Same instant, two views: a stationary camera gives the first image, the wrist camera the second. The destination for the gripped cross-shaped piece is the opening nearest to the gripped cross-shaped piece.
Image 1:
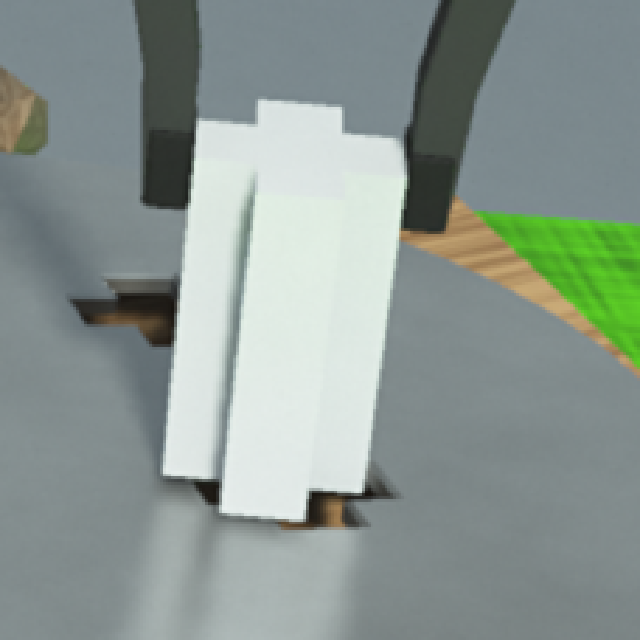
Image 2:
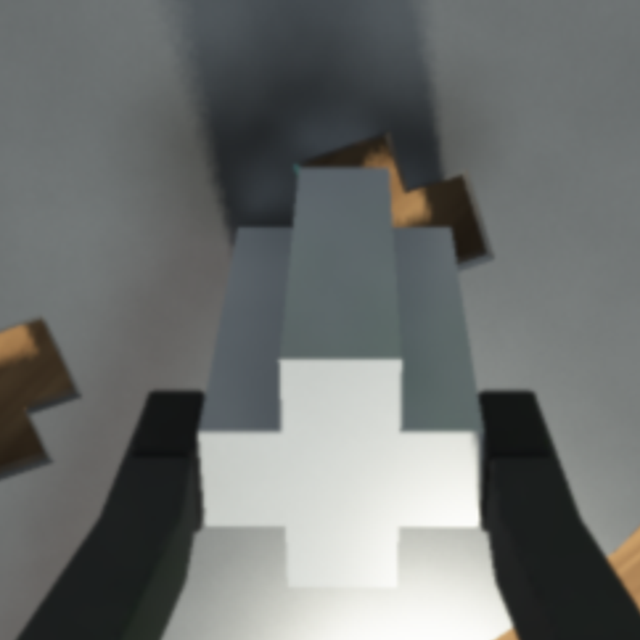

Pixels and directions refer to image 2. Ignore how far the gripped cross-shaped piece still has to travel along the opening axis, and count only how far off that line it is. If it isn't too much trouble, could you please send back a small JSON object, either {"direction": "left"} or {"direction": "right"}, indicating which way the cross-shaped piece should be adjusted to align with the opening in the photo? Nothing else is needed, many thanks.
{"direction": "right"}

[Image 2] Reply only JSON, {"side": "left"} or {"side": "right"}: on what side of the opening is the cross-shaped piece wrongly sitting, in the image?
{"side": "left"}

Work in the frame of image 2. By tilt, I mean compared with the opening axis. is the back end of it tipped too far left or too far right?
left

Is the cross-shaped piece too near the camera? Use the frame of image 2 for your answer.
No

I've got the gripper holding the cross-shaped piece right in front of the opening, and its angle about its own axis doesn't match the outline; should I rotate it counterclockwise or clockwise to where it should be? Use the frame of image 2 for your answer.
Rotate it 19° counterclockwise.

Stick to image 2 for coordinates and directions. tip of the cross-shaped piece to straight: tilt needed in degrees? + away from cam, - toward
+7°

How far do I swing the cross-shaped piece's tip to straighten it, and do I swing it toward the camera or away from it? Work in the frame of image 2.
7°, away from the camera
